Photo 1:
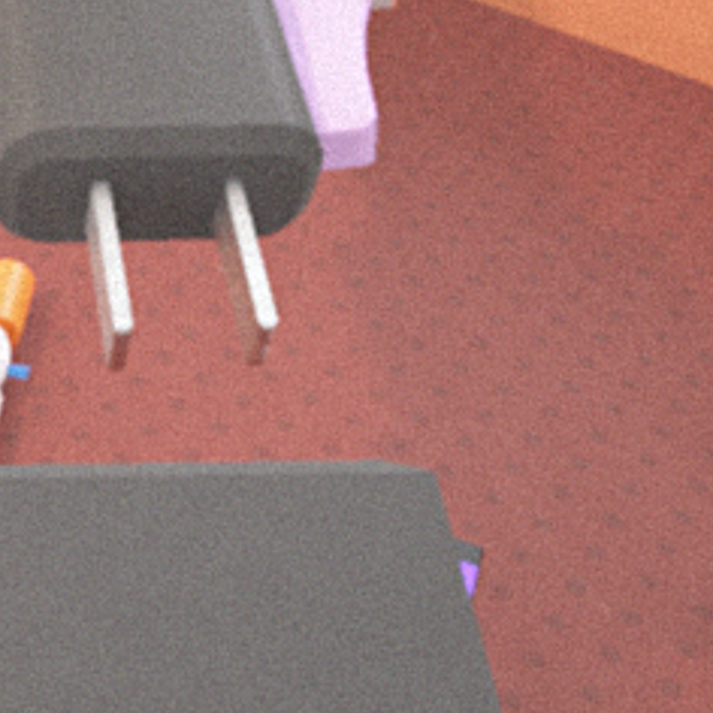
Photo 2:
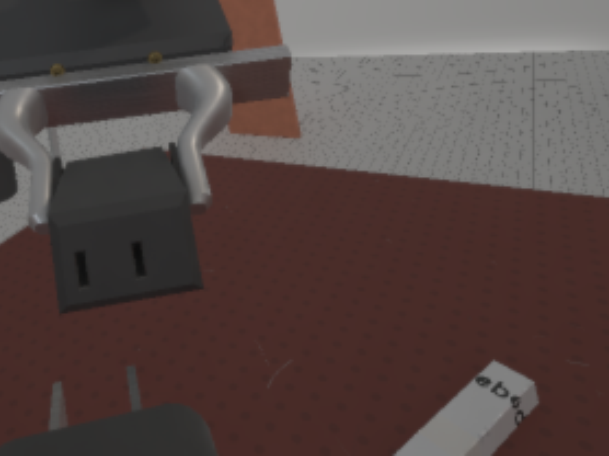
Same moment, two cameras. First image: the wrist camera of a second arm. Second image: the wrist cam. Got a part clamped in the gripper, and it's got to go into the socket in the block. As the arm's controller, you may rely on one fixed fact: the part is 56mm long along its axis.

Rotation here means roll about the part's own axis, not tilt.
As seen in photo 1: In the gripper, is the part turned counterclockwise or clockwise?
Clockwise
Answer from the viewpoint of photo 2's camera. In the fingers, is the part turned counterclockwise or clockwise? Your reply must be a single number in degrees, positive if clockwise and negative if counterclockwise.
-9.5
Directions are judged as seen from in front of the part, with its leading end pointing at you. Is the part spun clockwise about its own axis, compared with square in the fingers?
Yes
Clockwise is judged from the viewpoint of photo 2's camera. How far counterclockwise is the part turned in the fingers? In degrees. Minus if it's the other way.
9.5
